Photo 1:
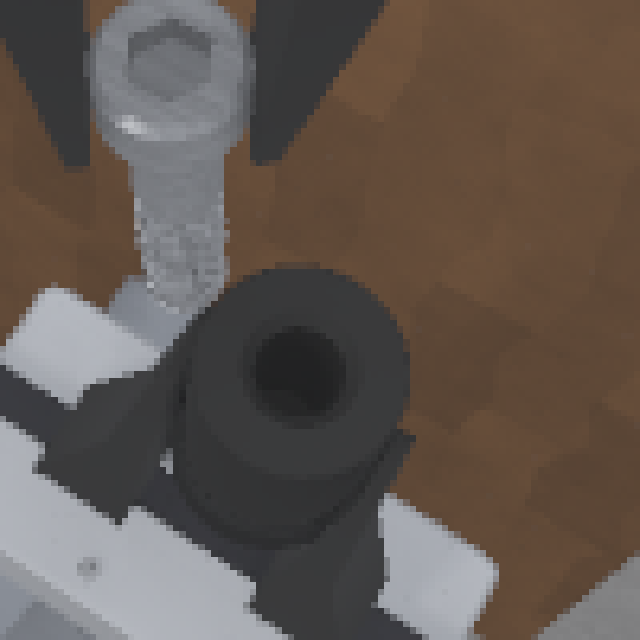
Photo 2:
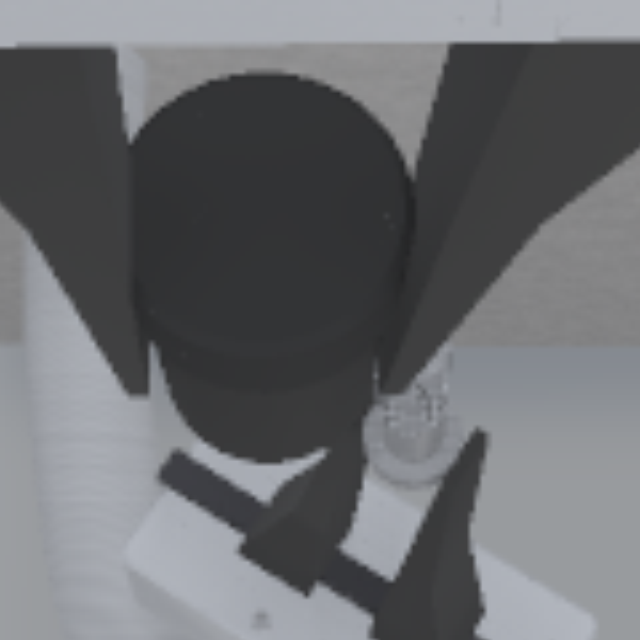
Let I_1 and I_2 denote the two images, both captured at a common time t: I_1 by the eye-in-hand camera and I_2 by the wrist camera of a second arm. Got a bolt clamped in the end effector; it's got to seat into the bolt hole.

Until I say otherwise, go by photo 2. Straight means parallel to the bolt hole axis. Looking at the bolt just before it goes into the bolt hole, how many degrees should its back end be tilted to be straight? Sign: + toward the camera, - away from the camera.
+2°

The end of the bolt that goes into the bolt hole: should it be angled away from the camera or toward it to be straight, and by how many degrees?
Away from the camera, 2°

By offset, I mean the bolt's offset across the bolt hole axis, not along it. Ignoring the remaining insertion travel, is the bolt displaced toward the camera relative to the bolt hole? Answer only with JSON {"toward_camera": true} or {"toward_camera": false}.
{"toward_camera": false}

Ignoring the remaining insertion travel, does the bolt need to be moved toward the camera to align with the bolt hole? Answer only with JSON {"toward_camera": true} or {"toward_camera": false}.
{"toward_camera": true}

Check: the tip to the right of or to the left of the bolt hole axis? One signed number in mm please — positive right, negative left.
20.6

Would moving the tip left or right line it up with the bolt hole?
Left

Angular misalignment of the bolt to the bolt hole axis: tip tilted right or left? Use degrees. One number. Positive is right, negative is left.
-5

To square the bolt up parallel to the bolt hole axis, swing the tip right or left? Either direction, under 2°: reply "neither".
Right
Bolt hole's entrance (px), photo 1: [301, 368]
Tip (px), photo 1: [184, 276]
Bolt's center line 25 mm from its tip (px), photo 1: [179, 206]
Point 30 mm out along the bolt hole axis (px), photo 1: [326, 307]
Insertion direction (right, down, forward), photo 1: [-0.01, 0.35, 0.94]
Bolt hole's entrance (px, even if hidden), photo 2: [269, 362]
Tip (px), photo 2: [410, 344]
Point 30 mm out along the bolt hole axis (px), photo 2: [272, 416]
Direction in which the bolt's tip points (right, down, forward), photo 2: [-0.14, -0.24, -0.96]
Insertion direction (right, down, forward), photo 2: [-0.06, -0.26, -0.96]

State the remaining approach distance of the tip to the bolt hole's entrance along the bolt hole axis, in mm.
Unclear at this size: roughly 0 to 17 mm. A closer look would settle it.
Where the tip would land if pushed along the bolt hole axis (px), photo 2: [411, 342]
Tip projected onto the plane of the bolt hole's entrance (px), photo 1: [184, 277]
